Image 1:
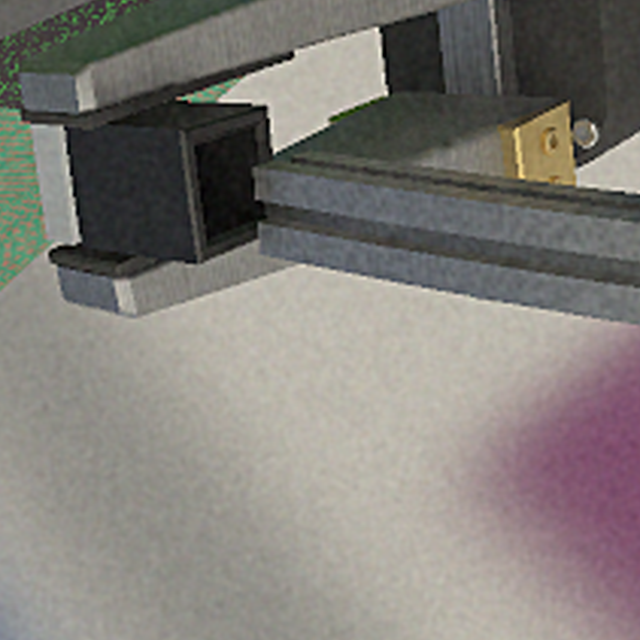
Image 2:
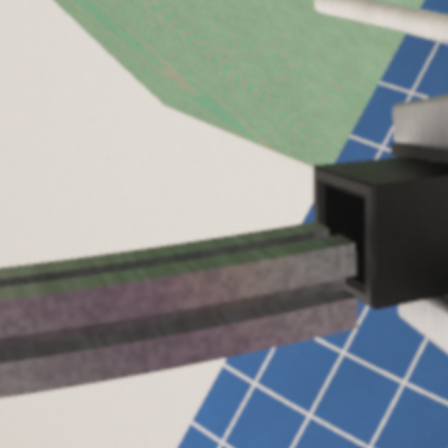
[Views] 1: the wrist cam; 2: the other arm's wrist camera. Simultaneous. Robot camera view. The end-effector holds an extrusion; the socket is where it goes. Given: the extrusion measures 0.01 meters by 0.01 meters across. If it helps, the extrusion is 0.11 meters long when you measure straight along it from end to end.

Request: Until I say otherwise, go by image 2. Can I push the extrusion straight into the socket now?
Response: Not yet. Tilt the extrusion's rear end 2° toward the top of the picture and 2° toward the viewer, pivoting on its leading end. Shift the extrusion 4.4 mm toward the top of the picture and 3.5 mm away from the viewer. Then slide it straight in.
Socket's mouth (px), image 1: [235, 182]
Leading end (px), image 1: [285, 201]
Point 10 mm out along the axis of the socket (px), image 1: [300, 188]
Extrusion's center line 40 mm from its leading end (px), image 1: [586, 250]
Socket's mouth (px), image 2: [340, 234]
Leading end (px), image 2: [335, 273]
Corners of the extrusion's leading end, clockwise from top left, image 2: [314, 221], [355, 243], [358, 327], [318, 299]
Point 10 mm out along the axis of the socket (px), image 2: [264, 245]
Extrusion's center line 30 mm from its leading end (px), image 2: [74, 320]
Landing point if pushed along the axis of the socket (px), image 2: [360, 269]
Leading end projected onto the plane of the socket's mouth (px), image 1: [265, 199]
